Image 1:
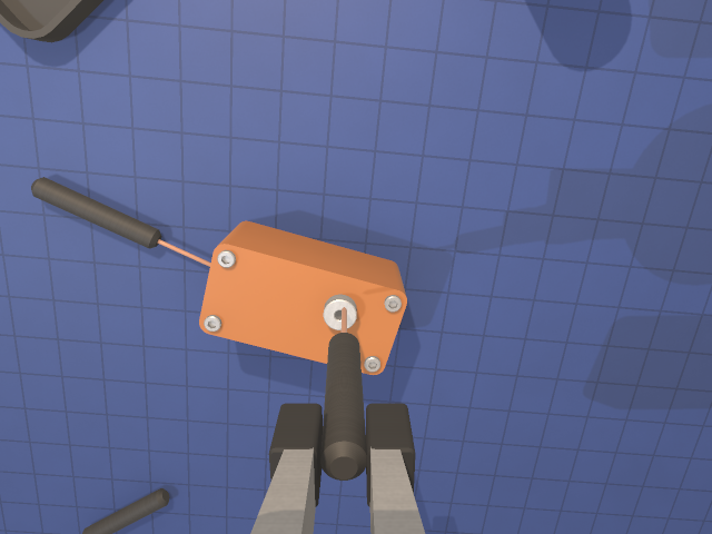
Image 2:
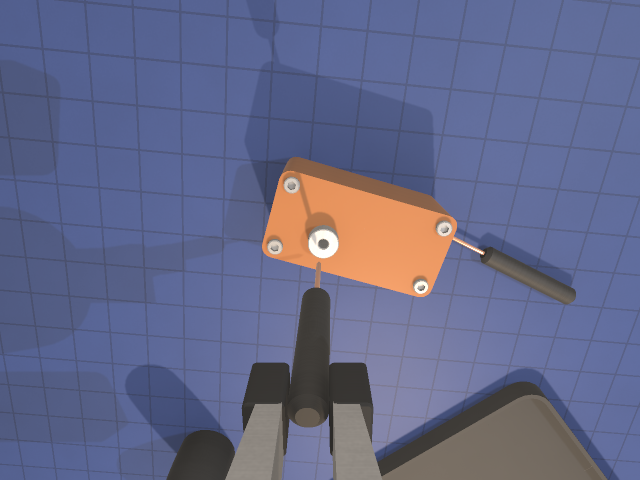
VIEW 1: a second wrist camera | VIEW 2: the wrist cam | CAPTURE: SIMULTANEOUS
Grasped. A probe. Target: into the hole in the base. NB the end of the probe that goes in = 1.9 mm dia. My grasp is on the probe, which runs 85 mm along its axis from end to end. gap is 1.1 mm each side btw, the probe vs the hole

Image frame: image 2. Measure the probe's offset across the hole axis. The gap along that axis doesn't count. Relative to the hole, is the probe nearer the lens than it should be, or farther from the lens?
Farther
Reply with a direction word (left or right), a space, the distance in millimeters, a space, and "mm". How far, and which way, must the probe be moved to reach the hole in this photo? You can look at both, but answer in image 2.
right 2 mm
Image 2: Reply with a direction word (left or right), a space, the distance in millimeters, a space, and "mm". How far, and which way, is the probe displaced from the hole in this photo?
left 2 mm
